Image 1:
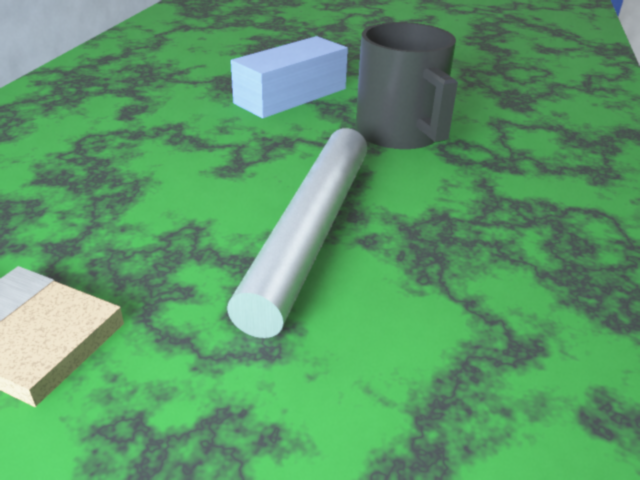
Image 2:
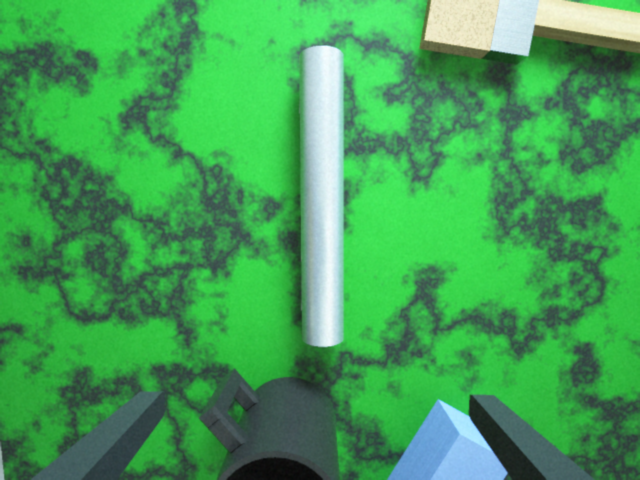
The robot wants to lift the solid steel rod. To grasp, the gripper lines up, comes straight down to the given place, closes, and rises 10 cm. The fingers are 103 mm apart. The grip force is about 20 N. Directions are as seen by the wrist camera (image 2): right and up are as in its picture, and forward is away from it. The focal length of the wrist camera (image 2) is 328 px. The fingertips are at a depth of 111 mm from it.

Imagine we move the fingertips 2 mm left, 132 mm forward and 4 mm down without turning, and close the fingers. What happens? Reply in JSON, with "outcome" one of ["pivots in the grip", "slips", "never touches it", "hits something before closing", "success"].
{"outcome": "pivots in the grip"}

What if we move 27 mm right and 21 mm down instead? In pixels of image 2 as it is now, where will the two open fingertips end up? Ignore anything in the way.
(243, 462) and (547, 465)

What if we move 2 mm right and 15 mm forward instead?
(189, 381) and (456, 384)
